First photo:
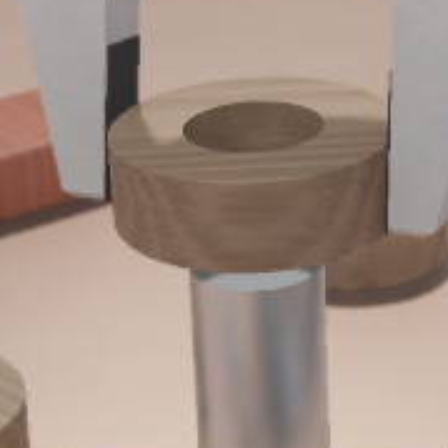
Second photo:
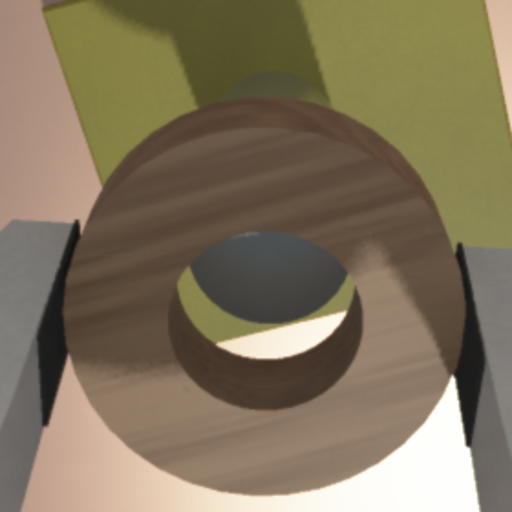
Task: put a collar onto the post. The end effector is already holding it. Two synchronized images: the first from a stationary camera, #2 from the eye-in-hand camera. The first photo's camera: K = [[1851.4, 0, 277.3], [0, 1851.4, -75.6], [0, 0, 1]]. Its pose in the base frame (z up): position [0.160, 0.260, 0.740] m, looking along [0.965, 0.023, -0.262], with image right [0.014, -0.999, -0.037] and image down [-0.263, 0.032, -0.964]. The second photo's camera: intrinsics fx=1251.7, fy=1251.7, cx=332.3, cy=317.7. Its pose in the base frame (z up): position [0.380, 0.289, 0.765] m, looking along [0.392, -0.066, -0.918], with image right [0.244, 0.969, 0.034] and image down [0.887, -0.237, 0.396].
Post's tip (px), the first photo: x=256, y=260
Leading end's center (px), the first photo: x=258, y=210
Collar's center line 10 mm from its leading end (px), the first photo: x=254, y=152
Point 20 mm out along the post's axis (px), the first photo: x=251, y=144
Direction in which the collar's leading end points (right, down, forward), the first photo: [0.05, 0.96, 0.26]
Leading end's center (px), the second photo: x=266, y=277
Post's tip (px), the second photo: x=270, y=247
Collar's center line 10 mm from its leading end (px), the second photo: x=266, y=308
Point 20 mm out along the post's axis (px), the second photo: x=268, y=306
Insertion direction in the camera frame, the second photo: [-0.03, -0.40, 0.92]
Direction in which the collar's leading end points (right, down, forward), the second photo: [-0.05, -0.40, 0.92]
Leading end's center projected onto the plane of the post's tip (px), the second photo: x=267, y=254
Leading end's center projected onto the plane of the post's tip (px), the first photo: x=260, y=257
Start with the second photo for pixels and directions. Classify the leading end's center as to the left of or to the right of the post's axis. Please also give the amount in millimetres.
Left, 0.3 mm
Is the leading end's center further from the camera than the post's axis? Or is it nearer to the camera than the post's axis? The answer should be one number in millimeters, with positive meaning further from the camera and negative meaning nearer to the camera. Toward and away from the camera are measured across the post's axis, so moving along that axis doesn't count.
1.0
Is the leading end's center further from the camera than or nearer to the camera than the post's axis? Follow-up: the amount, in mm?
Further, 1.0 mm
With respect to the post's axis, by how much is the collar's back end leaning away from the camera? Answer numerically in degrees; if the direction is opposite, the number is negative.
0.0
